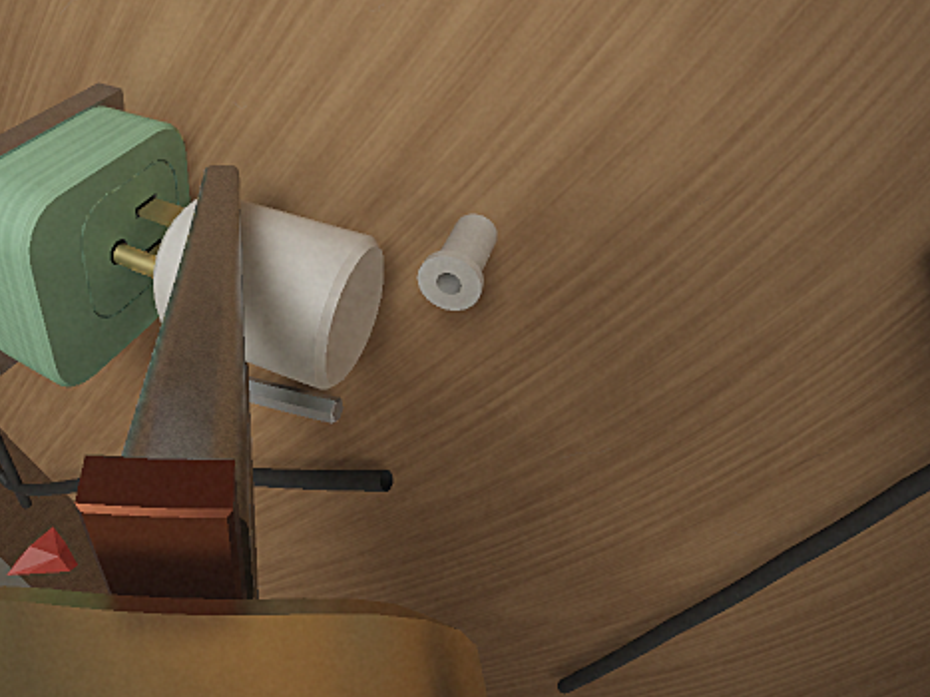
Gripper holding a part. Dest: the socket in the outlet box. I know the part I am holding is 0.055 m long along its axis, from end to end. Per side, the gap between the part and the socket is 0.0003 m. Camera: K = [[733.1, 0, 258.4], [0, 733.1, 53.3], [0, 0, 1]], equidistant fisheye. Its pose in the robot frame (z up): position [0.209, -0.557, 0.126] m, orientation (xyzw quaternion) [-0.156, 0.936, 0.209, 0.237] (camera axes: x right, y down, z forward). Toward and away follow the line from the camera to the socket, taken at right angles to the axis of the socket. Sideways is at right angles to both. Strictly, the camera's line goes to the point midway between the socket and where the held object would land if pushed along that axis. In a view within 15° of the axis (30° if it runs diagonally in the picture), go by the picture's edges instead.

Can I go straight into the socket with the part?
Yes. It's lined up and straight, so push it straight in.
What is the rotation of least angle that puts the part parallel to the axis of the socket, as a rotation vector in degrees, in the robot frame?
[0, 0, 0]
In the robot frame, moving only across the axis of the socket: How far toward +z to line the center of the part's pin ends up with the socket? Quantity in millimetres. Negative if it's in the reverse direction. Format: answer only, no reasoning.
-0.3
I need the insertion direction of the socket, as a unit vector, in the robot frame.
[0.97, 0.26, 0.00]
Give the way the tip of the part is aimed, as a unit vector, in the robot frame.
[0.97, 0.26, 0.00]
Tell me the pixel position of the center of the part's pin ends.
[135, 240]
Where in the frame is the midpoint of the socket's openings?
[135, 239]
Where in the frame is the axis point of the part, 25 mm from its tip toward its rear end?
[227, 273]
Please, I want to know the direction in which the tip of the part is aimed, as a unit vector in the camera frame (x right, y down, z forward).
[-0.86, -0.16, 0.48]
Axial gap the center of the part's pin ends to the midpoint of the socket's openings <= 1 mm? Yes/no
yes
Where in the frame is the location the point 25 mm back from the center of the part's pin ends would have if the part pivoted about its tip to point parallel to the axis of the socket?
[226, 273]
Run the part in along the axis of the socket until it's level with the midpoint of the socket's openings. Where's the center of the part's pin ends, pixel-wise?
[134, 239]
